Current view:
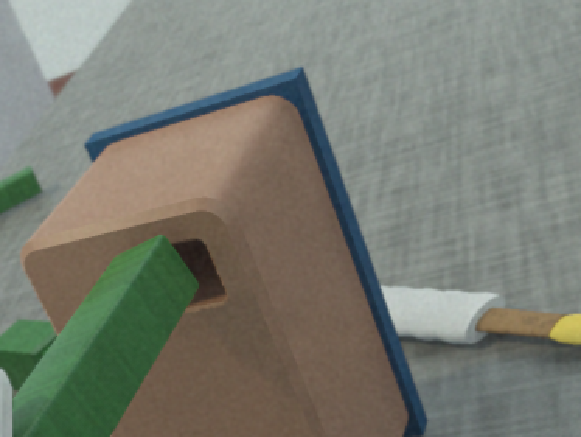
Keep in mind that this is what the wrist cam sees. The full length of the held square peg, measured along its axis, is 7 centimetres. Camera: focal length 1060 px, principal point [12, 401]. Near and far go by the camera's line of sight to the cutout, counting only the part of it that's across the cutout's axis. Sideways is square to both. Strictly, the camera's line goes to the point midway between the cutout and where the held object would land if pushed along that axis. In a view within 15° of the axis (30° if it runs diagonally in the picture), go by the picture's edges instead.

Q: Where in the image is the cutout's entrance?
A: [182, 278]
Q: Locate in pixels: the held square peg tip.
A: [155, 273]
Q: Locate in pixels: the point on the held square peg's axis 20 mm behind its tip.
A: [103, 353]
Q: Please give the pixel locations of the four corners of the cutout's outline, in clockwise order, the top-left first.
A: [137, 254], [201, 240], [228, 302], [164, 313]
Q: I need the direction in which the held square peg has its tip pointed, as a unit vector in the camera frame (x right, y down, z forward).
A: [0.43, -0.61, 0.67]
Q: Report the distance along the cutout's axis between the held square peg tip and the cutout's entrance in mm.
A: 2.3 mm
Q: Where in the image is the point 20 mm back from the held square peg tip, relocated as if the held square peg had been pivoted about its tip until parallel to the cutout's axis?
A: [103, 353]
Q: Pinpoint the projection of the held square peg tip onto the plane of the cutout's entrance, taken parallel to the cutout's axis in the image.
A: [161, 264]
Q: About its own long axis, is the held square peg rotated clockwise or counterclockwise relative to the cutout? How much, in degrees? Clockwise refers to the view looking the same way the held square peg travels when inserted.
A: 12° counterclockwise
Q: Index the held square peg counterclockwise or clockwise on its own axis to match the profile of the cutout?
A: Clockwise
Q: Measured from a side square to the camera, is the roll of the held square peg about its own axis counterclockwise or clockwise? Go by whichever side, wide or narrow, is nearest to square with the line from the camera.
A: Clockwise
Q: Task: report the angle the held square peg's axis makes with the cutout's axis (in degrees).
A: 0
